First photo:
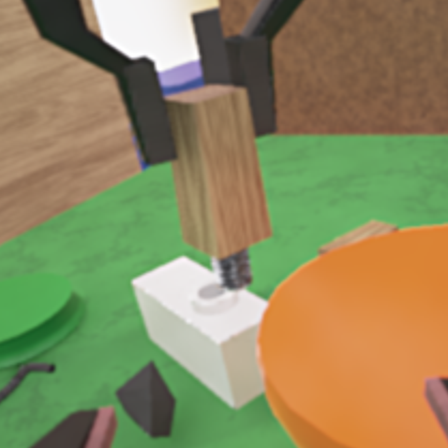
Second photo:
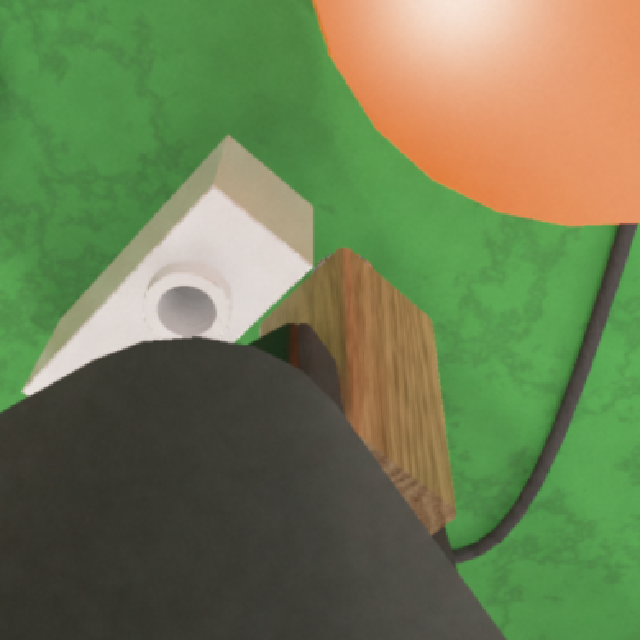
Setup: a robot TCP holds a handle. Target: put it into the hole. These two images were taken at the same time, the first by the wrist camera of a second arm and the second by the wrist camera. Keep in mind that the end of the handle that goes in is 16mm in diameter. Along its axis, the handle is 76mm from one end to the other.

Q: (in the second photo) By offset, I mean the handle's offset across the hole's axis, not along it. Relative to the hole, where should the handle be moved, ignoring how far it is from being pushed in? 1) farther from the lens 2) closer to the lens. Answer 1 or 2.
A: 1
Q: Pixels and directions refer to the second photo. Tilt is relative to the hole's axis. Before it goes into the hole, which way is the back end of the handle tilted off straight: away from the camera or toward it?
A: The back end is tilted 1.7° toward the camera.
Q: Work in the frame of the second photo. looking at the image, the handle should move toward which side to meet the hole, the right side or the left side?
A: the left side
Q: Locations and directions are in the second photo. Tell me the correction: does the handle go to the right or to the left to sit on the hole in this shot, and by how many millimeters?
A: To the left, 39.3 millimeters
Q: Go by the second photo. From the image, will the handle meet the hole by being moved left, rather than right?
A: Yes
